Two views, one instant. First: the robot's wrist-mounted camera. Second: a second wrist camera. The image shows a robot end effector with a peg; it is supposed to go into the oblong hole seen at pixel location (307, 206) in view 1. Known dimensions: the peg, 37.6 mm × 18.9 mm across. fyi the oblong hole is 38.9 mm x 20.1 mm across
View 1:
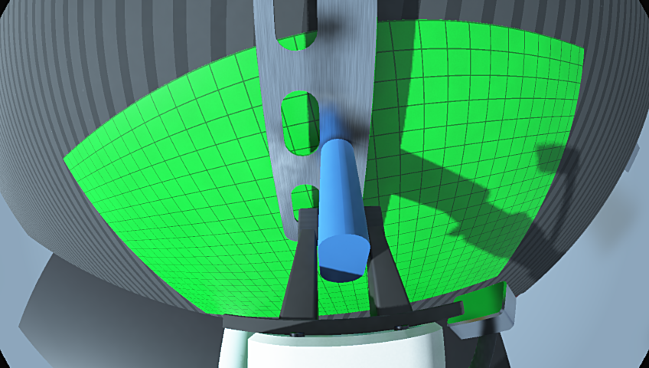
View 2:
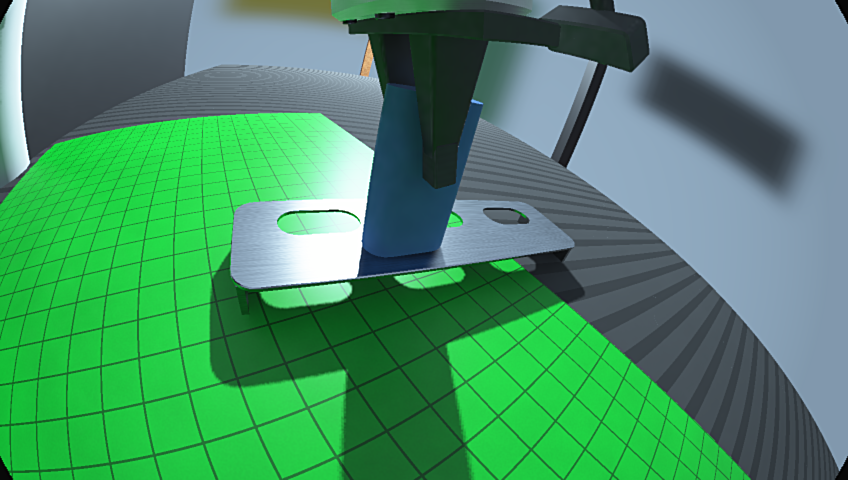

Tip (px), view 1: (337, 166)
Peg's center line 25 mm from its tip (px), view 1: (339, 195)
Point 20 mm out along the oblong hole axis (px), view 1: (305, 228)
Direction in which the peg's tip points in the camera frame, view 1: [0.01, -0.64, 0.77]
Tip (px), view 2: (402, 241)
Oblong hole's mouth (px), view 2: (319, 221)
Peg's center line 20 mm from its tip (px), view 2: (411, 200)
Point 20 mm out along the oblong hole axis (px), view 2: (323, 180)
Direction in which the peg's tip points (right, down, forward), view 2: [-0.22, 0.82, 0.53]
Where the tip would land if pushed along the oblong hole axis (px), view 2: (402, 242)
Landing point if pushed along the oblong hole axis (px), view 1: (337, 165)
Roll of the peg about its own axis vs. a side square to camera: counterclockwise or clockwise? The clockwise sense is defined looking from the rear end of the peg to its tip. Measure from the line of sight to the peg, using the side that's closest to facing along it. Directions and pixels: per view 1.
Clockwise
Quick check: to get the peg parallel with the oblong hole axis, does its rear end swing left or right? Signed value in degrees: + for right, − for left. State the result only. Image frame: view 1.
1
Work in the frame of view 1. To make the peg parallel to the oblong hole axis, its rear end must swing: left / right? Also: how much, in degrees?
1° right
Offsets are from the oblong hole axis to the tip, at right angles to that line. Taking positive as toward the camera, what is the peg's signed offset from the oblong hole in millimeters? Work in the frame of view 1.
+33.1 mm
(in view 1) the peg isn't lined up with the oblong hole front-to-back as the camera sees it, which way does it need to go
back, away from the camera
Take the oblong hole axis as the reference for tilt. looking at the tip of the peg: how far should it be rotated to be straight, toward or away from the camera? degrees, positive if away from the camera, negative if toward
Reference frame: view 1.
+2°
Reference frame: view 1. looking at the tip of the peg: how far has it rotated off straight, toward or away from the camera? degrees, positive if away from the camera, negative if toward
-2°
